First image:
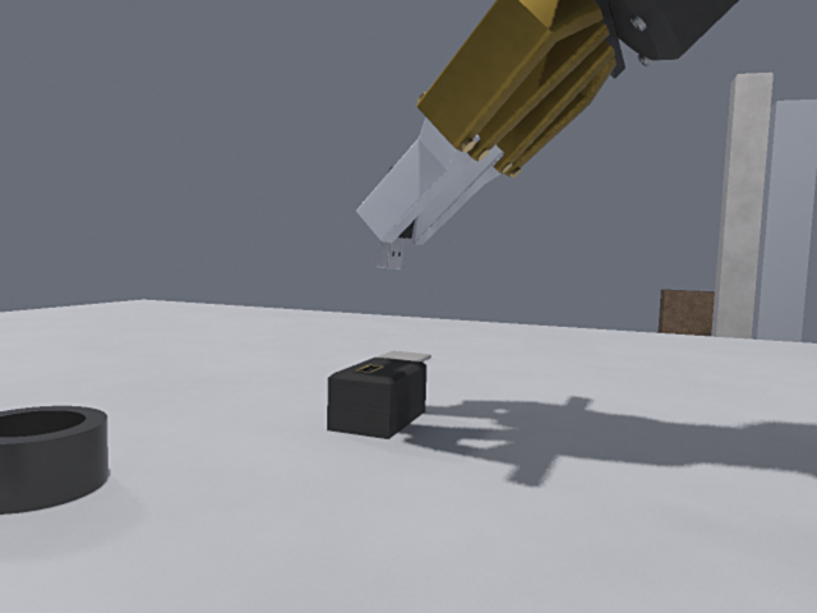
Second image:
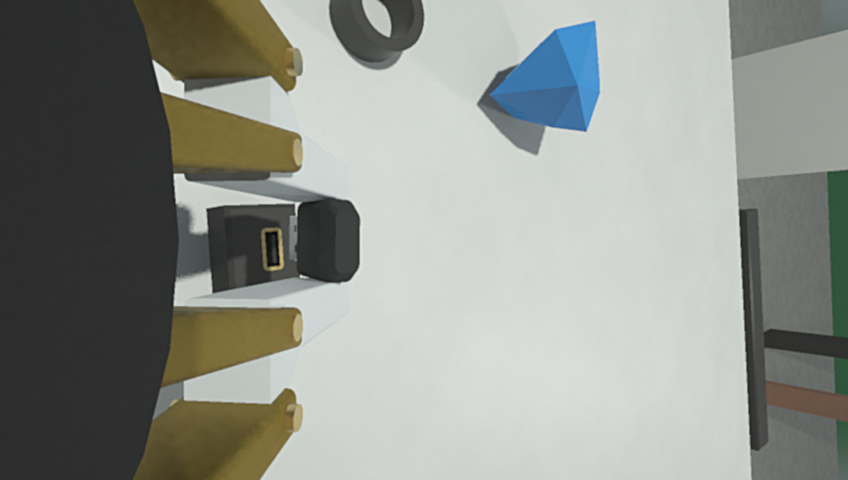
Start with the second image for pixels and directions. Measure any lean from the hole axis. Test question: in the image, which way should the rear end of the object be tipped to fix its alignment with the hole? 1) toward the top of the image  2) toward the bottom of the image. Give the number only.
1

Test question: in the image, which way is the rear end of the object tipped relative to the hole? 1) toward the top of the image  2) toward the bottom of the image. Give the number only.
2

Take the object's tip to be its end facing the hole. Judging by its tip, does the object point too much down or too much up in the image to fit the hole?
up

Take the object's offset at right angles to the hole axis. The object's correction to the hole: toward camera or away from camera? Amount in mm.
Away from camera, 8.7 mm.

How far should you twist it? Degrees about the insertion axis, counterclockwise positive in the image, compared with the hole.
+4.0

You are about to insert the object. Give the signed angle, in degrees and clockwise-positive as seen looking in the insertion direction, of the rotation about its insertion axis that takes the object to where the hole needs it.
-4.0°

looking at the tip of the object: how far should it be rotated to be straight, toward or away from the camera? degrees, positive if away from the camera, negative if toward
-7.3°

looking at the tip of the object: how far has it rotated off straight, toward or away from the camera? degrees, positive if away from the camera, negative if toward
+7.3°

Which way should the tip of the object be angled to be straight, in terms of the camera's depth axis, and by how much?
Toward the camera, 7.3°

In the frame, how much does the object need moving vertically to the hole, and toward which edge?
3.5 mm, toward the bottom edge
